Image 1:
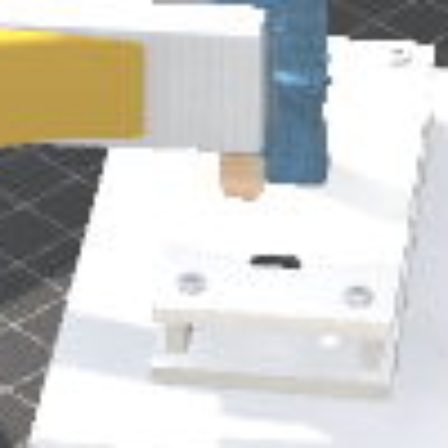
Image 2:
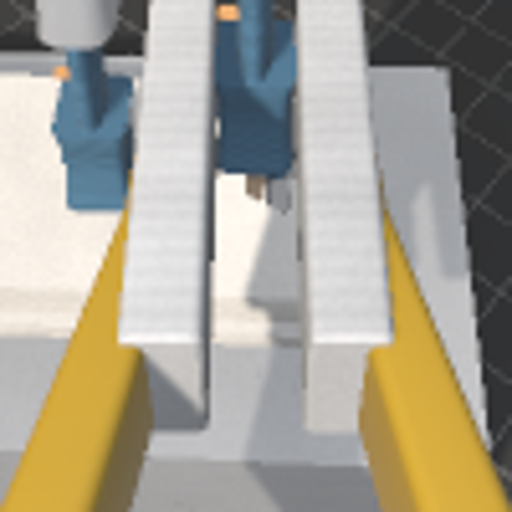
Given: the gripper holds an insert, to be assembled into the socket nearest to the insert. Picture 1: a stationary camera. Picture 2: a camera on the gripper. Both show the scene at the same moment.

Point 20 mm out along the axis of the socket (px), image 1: x=277, y=145
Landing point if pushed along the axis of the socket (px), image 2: x=256, y=220
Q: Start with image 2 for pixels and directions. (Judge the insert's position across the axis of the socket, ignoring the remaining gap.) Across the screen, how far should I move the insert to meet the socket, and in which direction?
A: 3.1 mm to the right
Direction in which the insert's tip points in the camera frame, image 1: [0.00, 0.93, 0.36]
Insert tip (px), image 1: x=241, y=197
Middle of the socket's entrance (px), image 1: x=275, y=260
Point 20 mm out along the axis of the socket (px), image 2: x=280, y=104
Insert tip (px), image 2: x=256, y=186
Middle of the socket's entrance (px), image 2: x=278, y=187
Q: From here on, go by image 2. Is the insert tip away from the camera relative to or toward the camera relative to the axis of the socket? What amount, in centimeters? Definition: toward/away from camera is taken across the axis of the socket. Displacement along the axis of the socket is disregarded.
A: Toward, 0.55 cm
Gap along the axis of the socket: 0.87 cm
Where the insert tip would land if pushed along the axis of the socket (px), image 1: x=241, y=246
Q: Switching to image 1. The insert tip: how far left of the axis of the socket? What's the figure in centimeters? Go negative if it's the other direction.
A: +0.52
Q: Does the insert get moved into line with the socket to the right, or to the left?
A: right
